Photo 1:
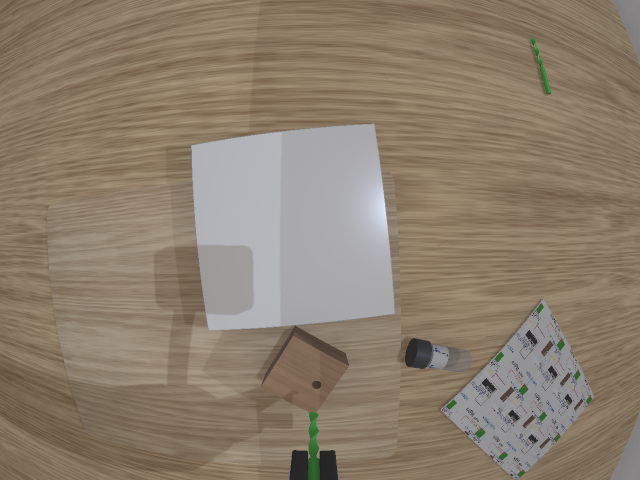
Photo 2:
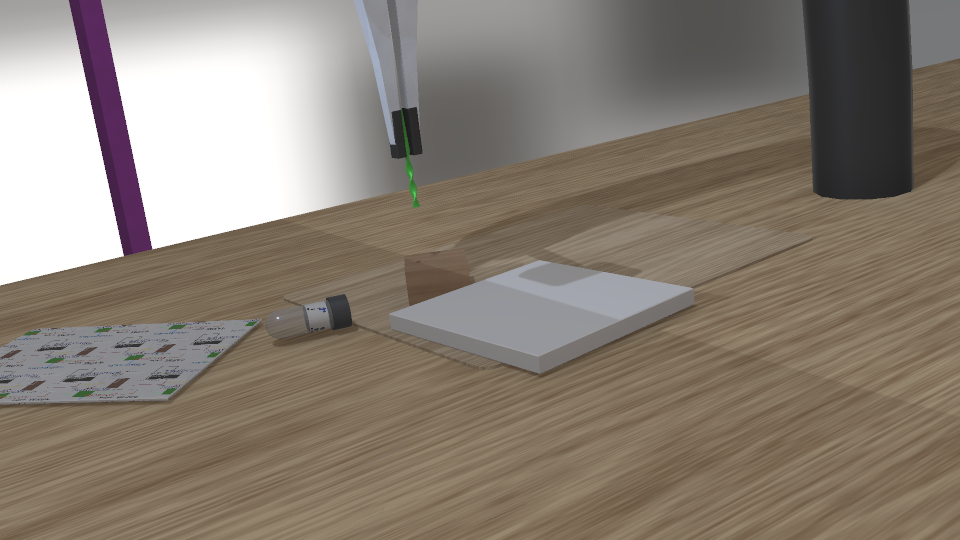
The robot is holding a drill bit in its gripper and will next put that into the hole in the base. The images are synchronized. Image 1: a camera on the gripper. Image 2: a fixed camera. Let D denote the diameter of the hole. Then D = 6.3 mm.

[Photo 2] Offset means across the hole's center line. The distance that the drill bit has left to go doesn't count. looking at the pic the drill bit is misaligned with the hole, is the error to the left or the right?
to the right
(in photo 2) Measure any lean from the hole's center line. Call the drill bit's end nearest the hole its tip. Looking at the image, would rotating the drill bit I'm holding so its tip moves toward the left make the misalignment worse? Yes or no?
No
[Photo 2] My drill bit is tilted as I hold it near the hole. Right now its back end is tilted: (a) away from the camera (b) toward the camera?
a
